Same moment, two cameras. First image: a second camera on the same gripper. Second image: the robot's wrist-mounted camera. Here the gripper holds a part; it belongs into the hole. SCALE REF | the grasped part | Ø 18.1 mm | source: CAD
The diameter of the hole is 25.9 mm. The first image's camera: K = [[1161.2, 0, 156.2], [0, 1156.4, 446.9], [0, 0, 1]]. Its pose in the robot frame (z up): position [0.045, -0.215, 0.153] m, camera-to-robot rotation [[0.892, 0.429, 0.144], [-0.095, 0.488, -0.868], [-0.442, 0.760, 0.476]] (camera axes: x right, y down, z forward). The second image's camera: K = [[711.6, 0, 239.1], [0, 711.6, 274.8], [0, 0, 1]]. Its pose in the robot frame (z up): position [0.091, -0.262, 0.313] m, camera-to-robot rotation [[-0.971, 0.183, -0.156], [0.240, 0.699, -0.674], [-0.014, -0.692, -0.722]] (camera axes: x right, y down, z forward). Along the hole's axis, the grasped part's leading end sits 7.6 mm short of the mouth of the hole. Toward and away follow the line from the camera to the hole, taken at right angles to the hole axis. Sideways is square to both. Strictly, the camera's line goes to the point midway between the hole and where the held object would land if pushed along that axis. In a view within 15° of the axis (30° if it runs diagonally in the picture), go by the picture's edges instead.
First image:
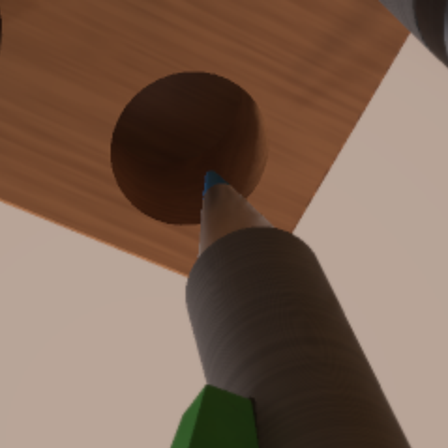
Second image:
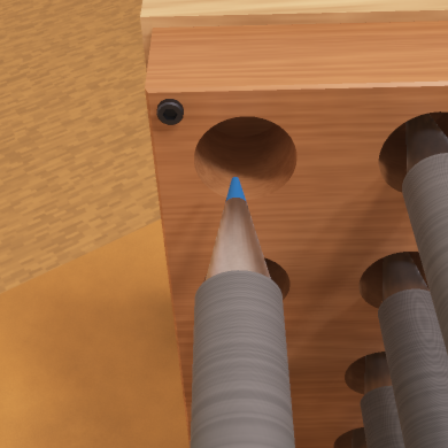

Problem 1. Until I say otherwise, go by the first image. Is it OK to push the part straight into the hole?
Yes. It's lined up and straight, so guide it straight in.
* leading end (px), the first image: [211, 175]
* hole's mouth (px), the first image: [190, 151]
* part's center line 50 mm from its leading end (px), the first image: [269, 330]
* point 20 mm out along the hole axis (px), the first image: [207, 200]
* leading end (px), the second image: [235, 179]
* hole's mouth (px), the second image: [245, 160]
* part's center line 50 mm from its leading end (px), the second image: [239, 341]
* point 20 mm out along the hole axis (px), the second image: [247, 213]
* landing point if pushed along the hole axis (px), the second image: [234, 160]
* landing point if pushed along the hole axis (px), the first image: [204, 158]
